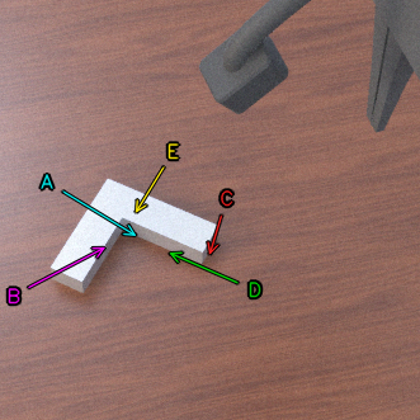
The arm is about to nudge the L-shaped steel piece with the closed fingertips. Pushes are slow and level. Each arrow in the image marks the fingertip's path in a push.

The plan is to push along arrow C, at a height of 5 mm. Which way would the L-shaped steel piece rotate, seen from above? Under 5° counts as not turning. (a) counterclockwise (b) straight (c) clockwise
c
